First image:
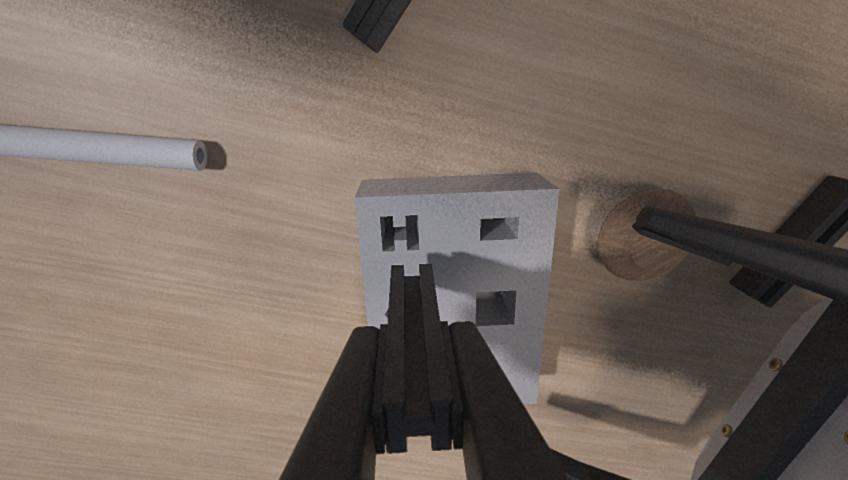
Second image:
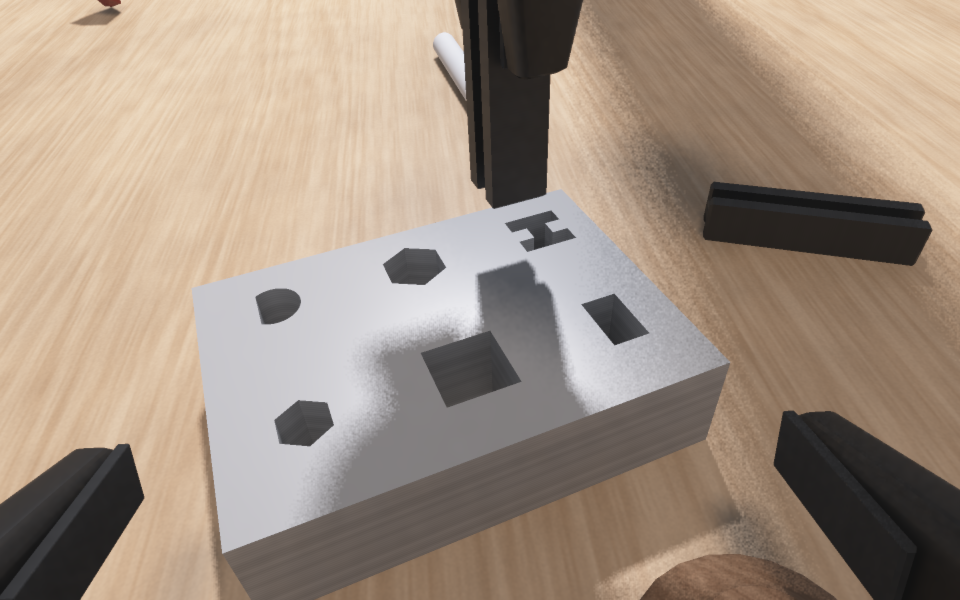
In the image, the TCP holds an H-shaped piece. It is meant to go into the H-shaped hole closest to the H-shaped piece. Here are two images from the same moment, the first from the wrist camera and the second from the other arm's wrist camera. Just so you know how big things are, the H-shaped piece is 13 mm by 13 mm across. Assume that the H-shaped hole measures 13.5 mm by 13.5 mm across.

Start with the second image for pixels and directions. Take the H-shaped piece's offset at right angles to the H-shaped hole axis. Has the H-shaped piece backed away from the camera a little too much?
No
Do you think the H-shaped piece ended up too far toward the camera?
Yes
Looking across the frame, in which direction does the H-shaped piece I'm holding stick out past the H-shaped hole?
To the left.
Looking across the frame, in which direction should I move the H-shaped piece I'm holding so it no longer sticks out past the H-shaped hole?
To the right.
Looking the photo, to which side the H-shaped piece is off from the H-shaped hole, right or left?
Left
